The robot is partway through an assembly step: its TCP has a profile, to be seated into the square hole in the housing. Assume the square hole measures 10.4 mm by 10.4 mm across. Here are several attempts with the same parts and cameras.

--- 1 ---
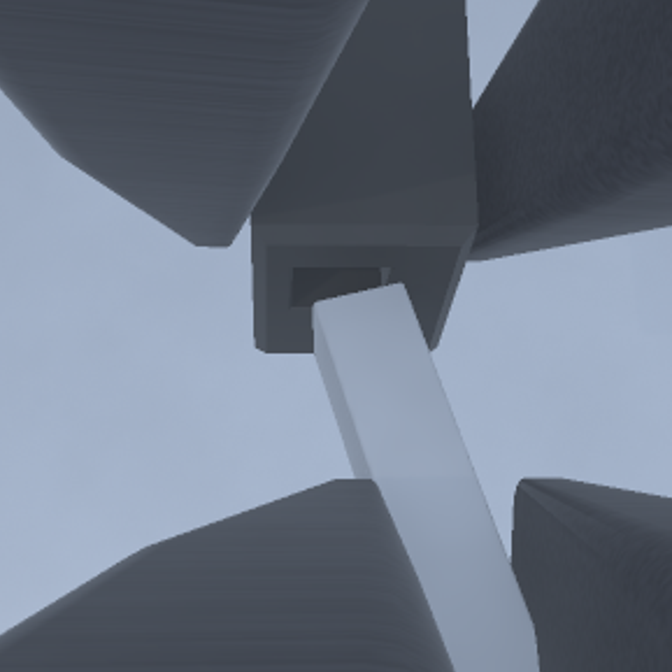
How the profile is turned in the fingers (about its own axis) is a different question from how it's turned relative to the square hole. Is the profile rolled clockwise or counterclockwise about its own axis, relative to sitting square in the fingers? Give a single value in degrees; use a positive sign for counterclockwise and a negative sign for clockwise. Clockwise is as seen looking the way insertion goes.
1

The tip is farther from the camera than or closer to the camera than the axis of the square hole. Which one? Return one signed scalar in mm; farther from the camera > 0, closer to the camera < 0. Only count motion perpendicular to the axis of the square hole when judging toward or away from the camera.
-1
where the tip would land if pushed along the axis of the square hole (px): (356, 283)

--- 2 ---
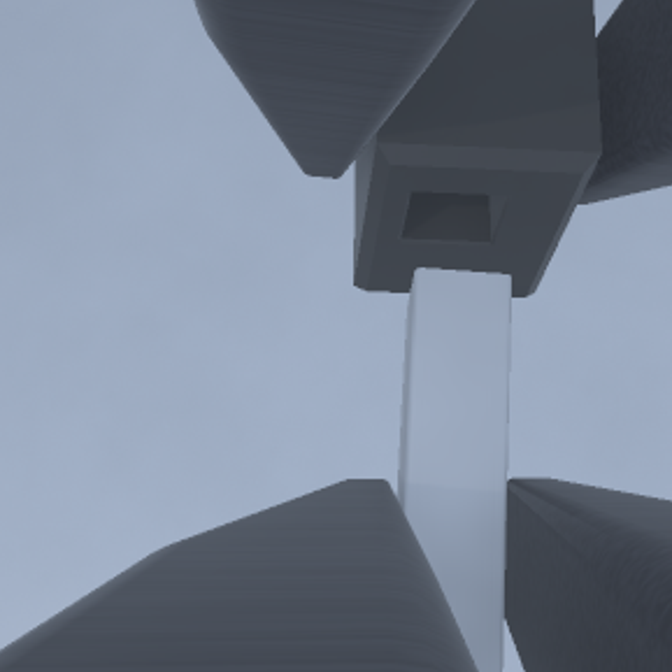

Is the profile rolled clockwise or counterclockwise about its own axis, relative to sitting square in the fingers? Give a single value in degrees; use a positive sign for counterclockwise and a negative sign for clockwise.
0

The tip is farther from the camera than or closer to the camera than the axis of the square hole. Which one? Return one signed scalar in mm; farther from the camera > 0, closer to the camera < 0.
-4
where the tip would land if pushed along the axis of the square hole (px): (456, 202)

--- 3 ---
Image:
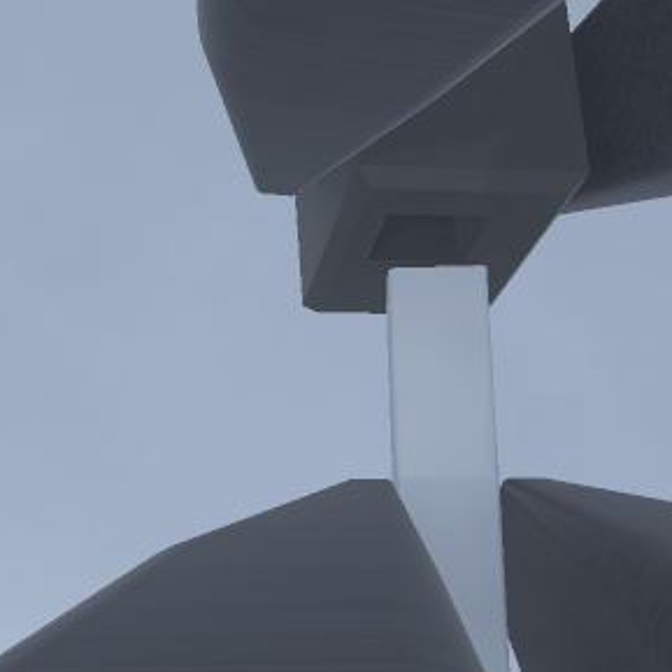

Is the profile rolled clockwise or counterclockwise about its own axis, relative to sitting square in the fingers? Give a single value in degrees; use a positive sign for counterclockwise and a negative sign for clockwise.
3

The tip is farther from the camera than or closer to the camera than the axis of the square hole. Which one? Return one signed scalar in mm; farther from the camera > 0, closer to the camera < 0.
2
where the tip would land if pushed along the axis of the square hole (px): (430, 248)

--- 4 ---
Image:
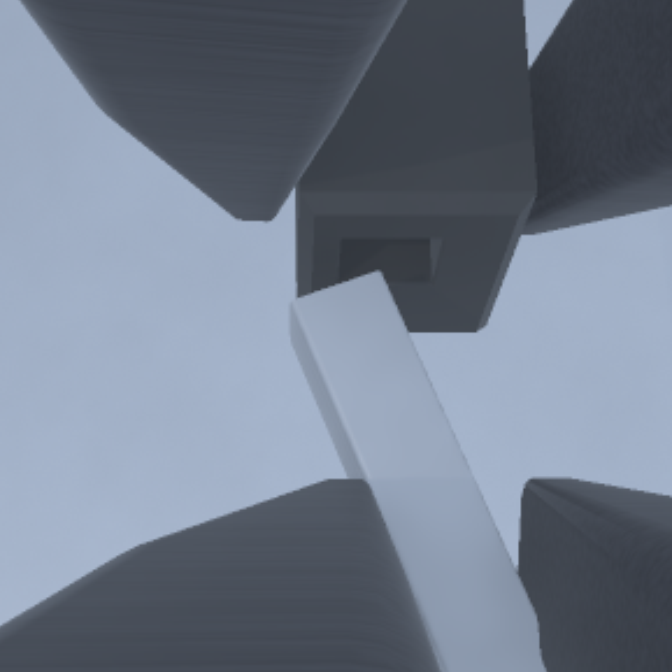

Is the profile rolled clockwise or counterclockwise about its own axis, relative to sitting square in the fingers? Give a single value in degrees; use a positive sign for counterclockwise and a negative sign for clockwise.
0

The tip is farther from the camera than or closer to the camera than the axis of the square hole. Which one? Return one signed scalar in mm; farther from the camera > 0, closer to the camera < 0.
0
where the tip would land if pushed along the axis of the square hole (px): (333, 264)

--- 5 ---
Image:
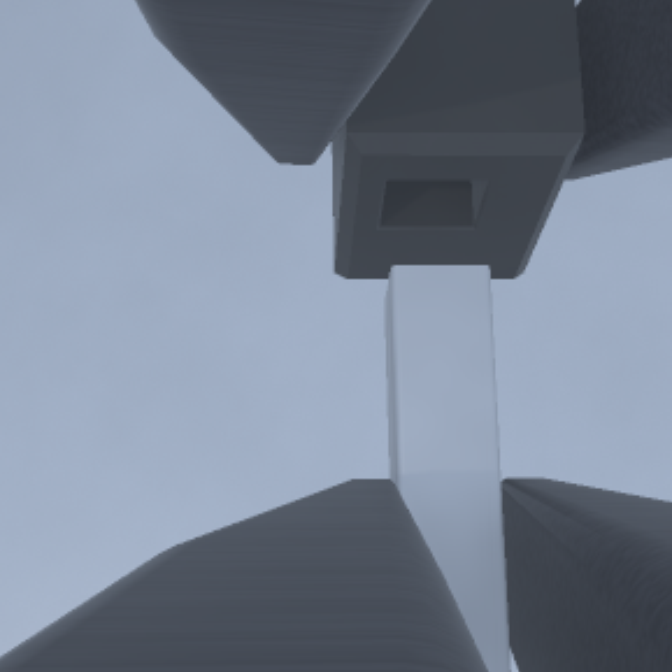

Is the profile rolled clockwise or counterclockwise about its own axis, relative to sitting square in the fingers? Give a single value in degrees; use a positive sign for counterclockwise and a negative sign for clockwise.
0

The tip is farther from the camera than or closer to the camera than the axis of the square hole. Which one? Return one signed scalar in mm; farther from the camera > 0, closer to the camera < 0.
0
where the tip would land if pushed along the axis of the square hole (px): (432, 206)

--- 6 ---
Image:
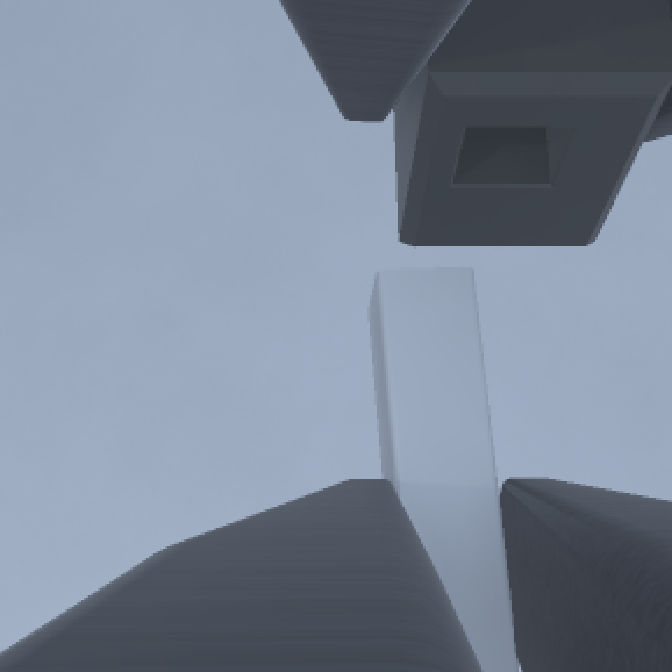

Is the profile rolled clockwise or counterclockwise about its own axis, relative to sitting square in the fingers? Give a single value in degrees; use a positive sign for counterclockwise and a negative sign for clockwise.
-2

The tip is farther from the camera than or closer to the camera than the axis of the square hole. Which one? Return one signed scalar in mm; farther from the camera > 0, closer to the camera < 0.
6
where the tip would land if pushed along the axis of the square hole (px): (415, 199)

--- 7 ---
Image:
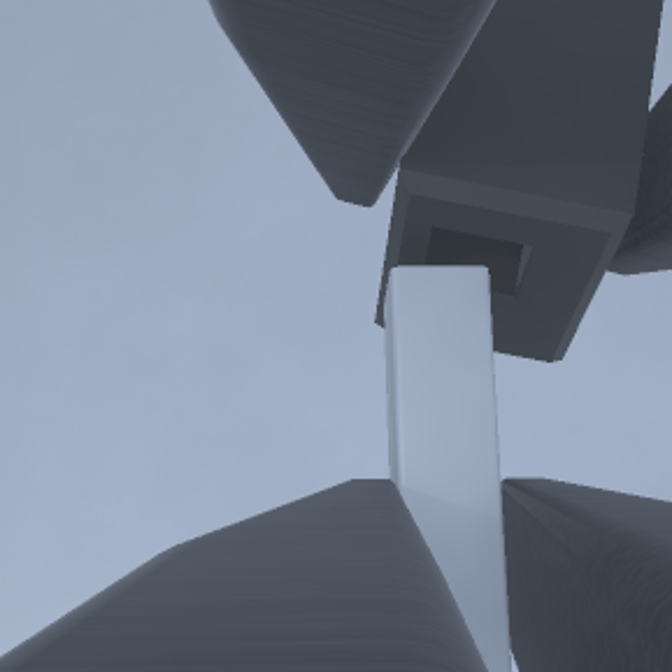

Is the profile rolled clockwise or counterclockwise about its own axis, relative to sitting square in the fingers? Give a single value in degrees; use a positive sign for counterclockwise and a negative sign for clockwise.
0

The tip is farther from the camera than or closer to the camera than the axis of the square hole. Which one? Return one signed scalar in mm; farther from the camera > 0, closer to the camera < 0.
-1
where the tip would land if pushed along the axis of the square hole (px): (440, 256)
